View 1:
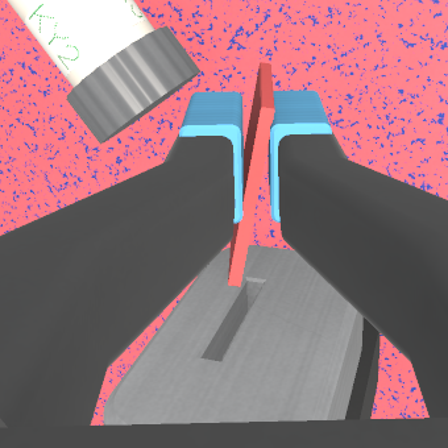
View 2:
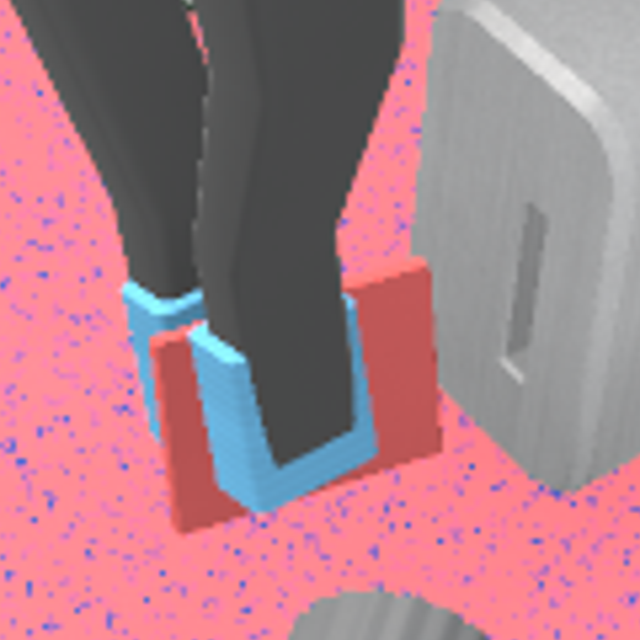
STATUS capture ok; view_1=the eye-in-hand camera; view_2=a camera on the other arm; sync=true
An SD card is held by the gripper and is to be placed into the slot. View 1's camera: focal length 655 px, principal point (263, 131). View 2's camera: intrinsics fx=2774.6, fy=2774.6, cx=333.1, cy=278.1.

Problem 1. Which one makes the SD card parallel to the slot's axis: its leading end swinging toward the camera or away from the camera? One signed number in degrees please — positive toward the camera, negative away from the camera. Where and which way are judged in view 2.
-6
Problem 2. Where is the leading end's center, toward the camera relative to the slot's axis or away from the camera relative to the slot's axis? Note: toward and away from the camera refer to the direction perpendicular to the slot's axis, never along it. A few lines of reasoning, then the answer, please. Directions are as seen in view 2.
View 2: leading end at (433, 355), slot at (522, 291)
View 1: leading end at (235, 247), slot at (234, 314)
Let g be the gap along the axis, d the offset away from view 2's camera, and s the offset downward in view 2
s ≈ 1.8 mm
In view 2 it looks 11.9 mm out along the axis: 0.87 g + 0.5 d = 11.9
In view 1 it looks 0.6 mm across the axis (right is positive): 0.82 d - 0.57 s = 0.6
Solving: g = 12.5 mm, d = 2.0 mm
=> Away
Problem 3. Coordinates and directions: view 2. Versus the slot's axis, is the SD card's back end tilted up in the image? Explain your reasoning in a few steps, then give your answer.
Leading end at (433, 355)
30 mm back along its center line: (180, 433)
If it were straight, that would be at (208, 472)
The difference has a component of 46.6 px up in the image
At about 9.48 px/mm, that's 46.6 / 9.48 = 4.9 mm
Its back end leans asin(4.9 / 30) = 9° that way, so its leading end points down in the image
=> Yes
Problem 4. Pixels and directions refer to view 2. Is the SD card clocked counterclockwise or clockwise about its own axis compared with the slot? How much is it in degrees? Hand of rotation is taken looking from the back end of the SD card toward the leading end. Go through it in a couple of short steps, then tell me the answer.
Across its leading end, its midline runs from (426, 260) to (439, 447)
Matched to the slot, that would run from (441, 278) to (424, 428)
So it's rolled about 18° counterclockwise
=> 18° counterclockwise
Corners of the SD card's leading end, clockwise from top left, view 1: (232, 214), (242, 215), (240, 287), (227, 285)
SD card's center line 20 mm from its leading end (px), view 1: (254, 148)
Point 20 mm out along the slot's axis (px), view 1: (231, 217)
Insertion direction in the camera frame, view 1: [0.01, 0.95, 0.32]
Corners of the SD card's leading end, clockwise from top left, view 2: (422, 256), (430, 264), (443, 452), (435, 443)
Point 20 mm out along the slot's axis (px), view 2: (378, 365)
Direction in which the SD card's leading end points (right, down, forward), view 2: [0.90, -0.27, 0.33]
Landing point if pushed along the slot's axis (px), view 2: (521, 310)
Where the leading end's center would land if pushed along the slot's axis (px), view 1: (237, 306)
